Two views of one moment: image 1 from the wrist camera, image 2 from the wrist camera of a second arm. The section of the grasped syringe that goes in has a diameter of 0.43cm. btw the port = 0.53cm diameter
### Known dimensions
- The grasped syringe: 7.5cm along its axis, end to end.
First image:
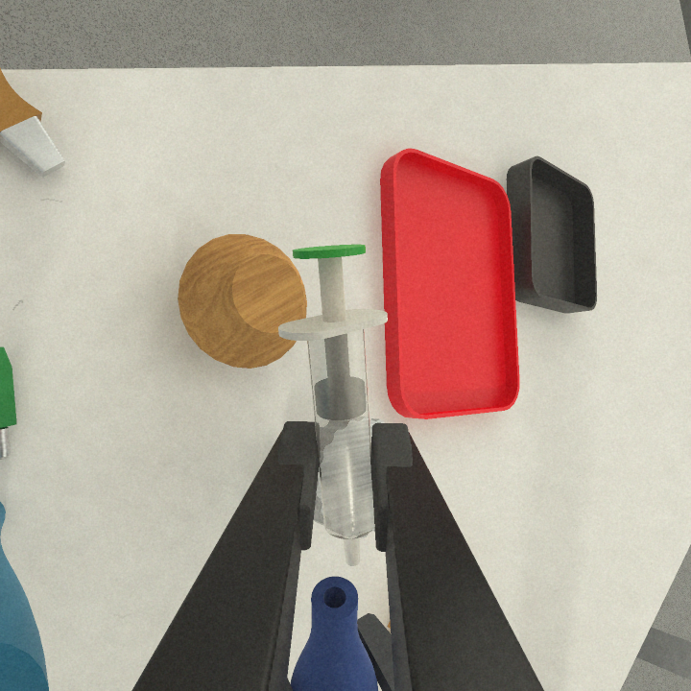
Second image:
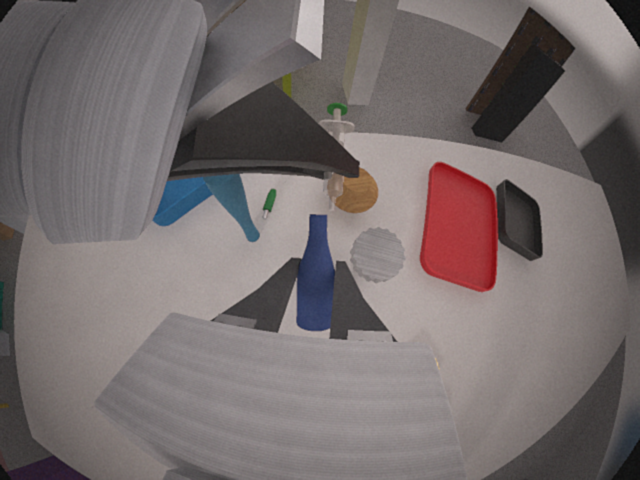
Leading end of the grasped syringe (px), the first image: [353, 561]
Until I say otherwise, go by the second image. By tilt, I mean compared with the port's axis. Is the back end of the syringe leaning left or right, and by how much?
Right, 2°
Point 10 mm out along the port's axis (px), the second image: [318, 197]
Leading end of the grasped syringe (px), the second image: [331, 210]
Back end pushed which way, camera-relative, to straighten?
Toward the camera.
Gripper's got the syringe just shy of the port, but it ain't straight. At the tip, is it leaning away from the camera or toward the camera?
Toward
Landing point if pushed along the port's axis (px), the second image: [331, 214]
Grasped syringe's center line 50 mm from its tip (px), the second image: [335, 138]
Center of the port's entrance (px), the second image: [318, 214]
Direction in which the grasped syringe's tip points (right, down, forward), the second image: [-0.08, 0.99, -0.07]
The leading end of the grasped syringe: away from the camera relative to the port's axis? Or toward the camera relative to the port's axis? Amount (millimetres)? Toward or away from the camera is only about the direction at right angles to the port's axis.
Away, 3.6 mm
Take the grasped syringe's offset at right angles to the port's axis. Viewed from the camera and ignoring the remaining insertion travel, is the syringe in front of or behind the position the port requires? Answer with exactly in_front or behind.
behind
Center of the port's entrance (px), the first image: [334, 597]
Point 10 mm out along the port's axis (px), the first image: [335, 567]
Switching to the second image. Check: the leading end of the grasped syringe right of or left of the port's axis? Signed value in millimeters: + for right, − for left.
7.8
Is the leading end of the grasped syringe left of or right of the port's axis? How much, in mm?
Right, 7.8 mm
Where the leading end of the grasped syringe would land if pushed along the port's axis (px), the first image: [352, 569]
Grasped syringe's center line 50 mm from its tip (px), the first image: [338, 366]
